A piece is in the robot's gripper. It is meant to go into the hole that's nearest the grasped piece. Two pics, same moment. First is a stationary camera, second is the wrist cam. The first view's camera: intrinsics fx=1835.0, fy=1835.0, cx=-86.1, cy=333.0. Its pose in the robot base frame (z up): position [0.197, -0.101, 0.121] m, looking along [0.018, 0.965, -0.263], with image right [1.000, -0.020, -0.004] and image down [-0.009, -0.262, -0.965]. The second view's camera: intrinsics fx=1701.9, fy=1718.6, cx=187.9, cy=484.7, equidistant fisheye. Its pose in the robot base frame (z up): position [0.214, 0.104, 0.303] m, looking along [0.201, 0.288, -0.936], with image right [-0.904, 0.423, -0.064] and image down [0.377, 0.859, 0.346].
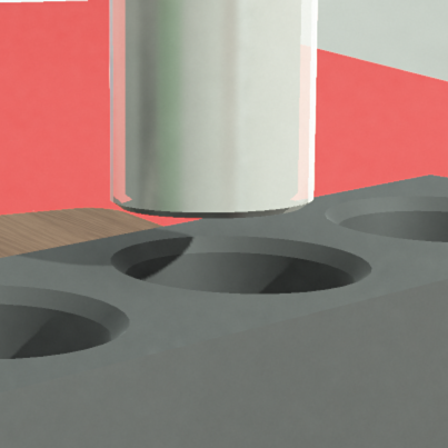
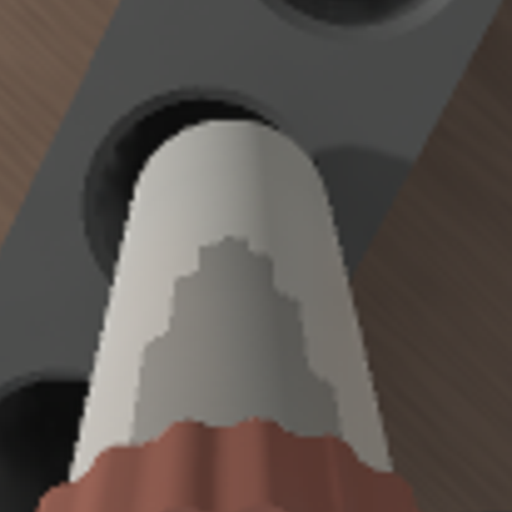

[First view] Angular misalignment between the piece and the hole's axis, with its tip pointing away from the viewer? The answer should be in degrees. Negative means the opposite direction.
-3
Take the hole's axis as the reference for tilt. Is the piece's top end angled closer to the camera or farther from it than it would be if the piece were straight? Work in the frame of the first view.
It's angled farther from the camera.
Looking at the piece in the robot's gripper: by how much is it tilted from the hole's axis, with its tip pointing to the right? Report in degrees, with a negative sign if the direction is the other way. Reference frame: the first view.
2
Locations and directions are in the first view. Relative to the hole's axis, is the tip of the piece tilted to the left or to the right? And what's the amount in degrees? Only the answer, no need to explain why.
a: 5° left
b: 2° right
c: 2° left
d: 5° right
b
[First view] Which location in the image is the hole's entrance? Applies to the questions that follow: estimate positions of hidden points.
(239, 263)
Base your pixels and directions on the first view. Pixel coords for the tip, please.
(210, 205)
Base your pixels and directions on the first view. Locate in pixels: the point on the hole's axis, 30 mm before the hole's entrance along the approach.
(249, 40)
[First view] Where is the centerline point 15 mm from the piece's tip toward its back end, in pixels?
(211, 93)
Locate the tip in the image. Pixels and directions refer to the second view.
(230, 215)
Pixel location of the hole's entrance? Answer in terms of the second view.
(203, 208)
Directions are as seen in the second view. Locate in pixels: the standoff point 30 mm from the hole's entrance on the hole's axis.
(190, 254)
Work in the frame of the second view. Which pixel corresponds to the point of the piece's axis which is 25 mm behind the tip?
(230, 263)
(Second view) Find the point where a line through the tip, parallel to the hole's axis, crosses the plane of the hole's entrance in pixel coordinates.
(232, 204)
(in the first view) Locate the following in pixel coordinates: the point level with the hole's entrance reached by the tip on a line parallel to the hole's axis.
(208, 261)
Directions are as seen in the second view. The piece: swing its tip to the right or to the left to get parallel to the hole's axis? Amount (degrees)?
2° right
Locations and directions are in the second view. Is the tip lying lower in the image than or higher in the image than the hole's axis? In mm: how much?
1 mm higher
